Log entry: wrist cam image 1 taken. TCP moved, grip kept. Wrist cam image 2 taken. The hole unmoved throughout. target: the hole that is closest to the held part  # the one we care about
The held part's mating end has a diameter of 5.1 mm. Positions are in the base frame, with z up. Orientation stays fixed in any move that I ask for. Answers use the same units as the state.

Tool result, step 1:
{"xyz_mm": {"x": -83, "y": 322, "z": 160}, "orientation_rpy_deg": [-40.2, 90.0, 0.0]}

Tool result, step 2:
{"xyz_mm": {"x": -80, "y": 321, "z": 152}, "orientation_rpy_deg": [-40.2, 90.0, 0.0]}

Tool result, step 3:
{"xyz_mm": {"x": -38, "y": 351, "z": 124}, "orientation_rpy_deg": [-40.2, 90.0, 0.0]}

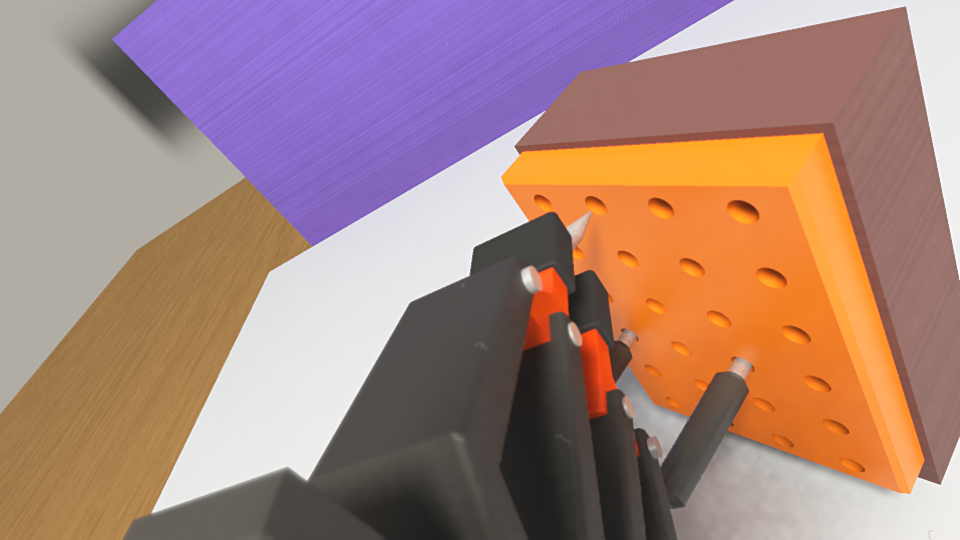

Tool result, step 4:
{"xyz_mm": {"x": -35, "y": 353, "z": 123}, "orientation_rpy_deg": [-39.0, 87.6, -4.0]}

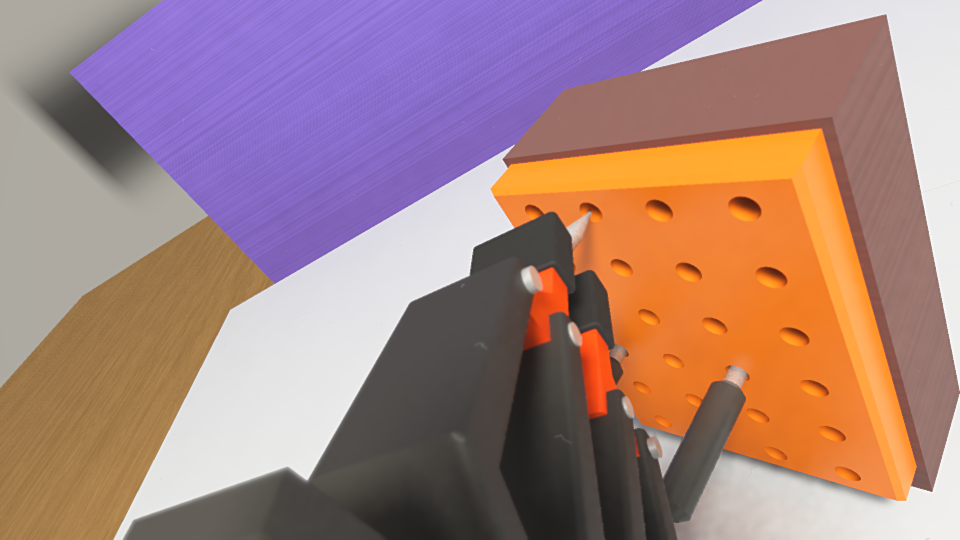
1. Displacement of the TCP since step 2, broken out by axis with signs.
{"x": 45, "y": 32, "z": -29}
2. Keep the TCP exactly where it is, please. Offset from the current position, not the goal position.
{"x": 0, "y": 0, "z": 0}
